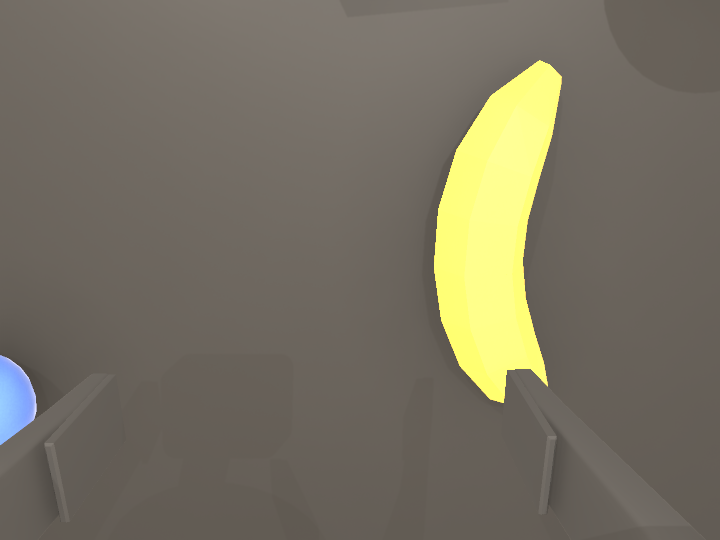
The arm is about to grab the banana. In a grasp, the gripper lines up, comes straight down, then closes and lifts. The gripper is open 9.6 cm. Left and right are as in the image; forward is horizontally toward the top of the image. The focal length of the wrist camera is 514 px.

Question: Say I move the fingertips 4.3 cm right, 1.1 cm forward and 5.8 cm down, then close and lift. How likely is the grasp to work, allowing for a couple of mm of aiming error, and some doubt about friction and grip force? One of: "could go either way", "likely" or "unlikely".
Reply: could go either way

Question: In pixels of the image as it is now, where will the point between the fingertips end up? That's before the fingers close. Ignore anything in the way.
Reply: (445, 286)

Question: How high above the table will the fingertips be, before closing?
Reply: 1.6 cm

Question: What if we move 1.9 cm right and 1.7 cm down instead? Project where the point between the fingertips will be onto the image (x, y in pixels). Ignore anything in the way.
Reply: (385, 372)

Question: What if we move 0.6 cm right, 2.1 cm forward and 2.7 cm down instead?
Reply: (337, 290)

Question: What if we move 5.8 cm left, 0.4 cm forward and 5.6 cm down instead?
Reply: (158, 309)

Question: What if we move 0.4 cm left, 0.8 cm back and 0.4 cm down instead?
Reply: (299, 422)

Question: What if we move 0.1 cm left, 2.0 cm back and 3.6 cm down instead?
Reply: (318, 399)

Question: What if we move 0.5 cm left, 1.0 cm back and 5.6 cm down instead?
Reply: (312, 344)

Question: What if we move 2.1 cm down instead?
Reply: (318, 365)
